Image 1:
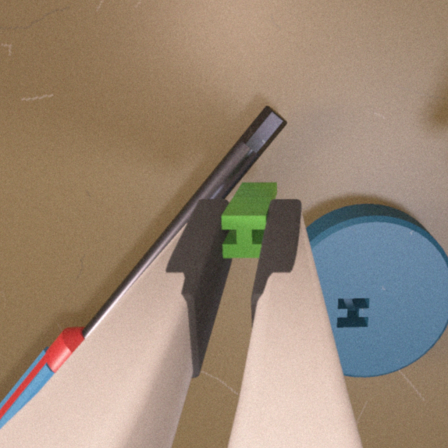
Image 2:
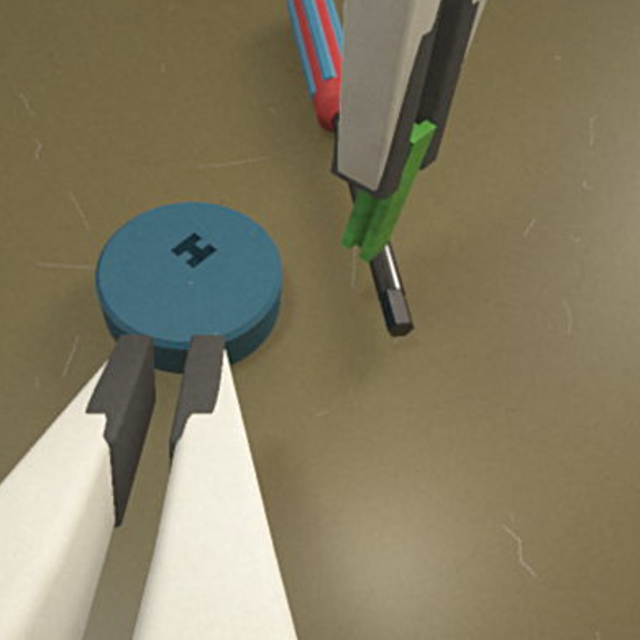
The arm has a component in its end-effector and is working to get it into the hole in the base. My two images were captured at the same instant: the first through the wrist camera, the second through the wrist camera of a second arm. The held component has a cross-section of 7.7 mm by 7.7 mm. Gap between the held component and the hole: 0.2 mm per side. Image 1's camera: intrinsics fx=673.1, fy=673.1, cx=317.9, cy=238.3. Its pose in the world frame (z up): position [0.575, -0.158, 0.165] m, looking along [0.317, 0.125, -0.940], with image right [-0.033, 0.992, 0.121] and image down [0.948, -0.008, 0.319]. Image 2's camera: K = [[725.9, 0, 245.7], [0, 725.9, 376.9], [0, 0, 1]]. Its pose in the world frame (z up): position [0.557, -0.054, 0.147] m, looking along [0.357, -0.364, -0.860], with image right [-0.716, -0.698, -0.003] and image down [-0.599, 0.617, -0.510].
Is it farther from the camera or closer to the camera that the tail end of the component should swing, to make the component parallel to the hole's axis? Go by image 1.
farther

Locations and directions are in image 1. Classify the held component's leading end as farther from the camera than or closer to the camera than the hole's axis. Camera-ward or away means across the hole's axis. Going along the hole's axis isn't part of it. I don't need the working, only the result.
closer

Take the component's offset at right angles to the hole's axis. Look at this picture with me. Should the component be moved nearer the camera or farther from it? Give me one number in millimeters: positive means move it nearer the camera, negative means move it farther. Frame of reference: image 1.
-38 mm

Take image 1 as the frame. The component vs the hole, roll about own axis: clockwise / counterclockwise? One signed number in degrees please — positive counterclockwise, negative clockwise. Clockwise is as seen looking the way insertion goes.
2

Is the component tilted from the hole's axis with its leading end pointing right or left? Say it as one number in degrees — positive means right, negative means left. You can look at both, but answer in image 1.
6

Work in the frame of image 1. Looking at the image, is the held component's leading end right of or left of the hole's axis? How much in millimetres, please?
13 mm left

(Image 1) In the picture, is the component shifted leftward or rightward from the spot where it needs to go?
It's shifted leftward.
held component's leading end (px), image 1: (260, 199)
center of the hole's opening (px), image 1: (353, 312)
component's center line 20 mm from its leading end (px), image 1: (251, 219)
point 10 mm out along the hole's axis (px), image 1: (360, 330)
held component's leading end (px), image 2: (363, 245)
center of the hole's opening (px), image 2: (193, 250)
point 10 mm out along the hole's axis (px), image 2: (191, 221)
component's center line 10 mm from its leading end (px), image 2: (375, 213)
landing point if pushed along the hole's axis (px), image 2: (359, 266)
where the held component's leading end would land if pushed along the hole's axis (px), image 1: (258, 190)
